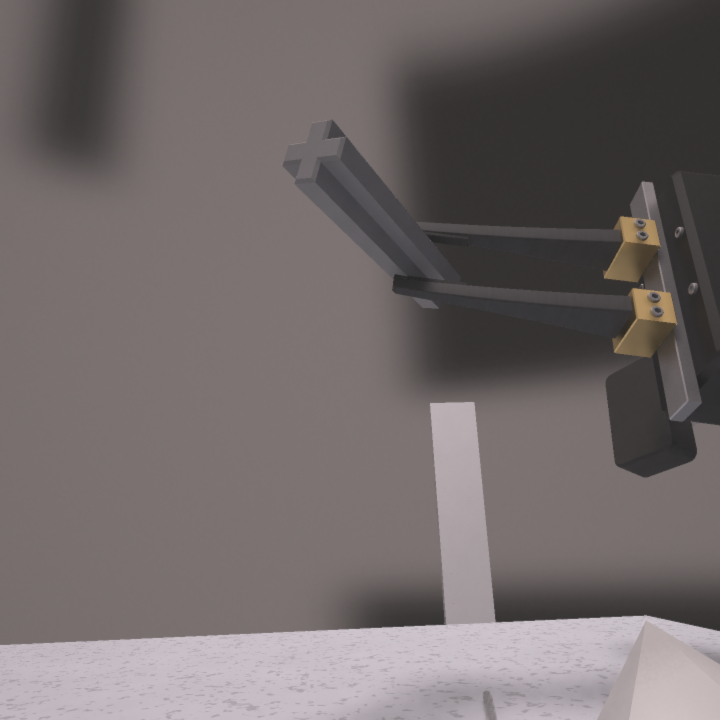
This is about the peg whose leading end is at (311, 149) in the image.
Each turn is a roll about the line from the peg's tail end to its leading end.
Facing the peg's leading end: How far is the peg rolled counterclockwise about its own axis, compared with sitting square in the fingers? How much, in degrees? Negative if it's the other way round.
-15.3
